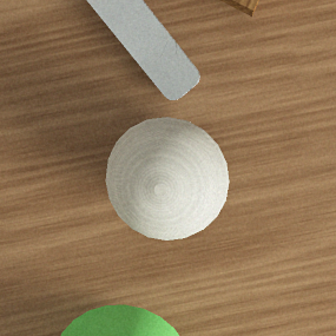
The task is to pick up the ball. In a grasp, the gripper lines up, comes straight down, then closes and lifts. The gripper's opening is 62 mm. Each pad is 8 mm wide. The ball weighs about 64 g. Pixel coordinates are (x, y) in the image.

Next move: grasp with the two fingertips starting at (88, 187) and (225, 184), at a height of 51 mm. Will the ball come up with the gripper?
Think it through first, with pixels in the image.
Way in: clear.
The fingers overlap it by 8 mm from their tips.
They meet a corner or a slope.
That's too steep for friction to hold.
Answer: No.
